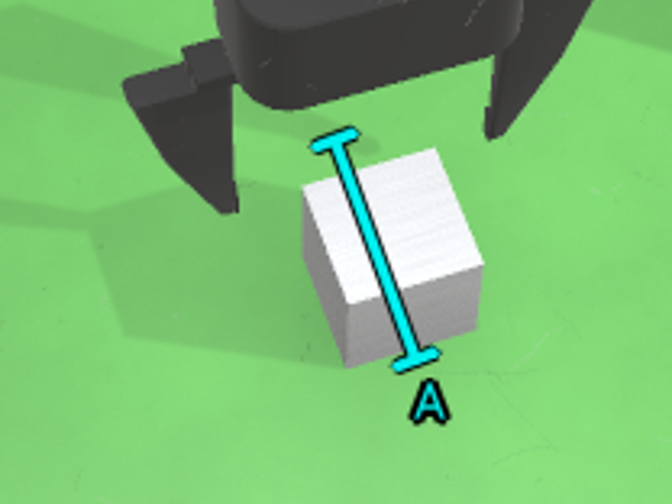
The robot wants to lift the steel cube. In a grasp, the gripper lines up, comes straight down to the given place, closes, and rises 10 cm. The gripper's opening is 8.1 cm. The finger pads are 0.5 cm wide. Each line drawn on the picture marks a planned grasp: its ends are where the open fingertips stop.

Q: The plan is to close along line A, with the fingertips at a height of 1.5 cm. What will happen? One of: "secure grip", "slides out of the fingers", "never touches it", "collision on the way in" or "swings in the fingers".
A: secure grip
